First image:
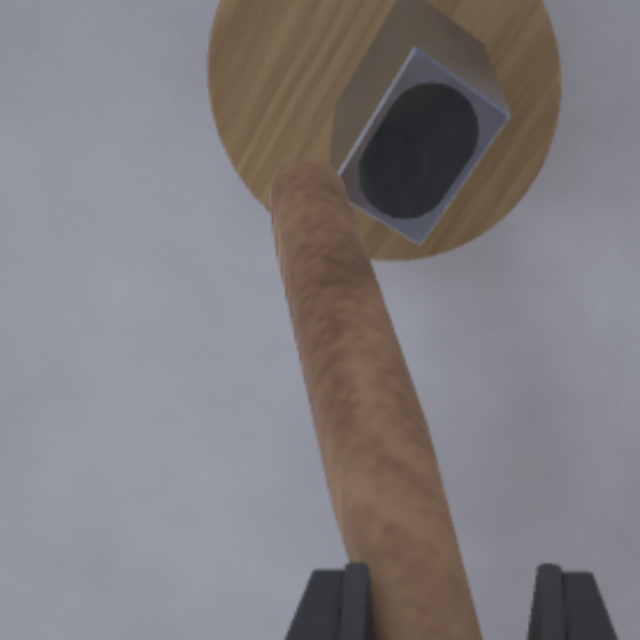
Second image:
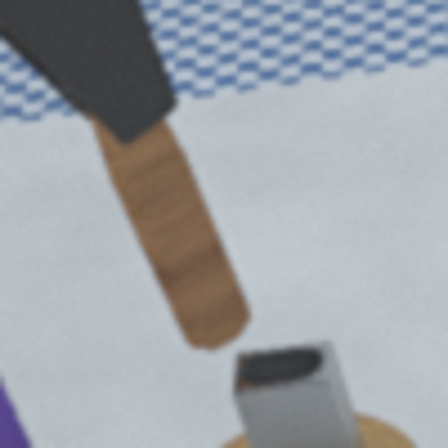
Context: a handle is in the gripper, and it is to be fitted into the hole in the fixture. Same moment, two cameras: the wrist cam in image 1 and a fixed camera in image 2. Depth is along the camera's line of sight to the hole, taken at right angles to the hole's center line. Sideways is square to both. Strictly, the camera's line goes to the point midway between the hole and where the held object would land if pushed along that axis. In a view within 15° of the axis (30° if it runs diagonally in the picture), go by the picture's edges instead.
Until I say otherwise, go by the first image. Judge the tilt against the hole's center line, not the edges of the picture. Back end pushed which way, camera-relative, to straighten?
Toward the camera.
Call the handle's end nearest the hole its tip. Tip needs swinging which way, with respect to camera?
Away from the camera.
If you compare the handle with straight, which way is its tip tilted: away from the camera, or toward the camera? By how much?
Toward the camera, 6 degrees
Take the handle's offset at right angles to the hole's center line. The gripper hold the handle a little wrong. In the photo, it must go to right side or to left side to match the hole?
Right side
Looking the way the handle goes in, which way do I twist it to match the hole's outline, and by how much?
Clockwise, 34°
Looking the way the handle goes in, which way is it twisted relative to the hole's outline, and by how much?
Counterclockwise, 34°
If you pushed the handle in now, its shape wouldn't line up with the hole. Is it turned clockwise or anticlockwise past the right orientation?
It's turned anticlockwise past it.
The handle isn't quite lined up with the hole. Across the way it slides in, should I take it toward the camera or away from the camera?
toward
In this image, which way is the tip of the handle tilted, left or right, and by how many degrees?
Left, 10 degrees
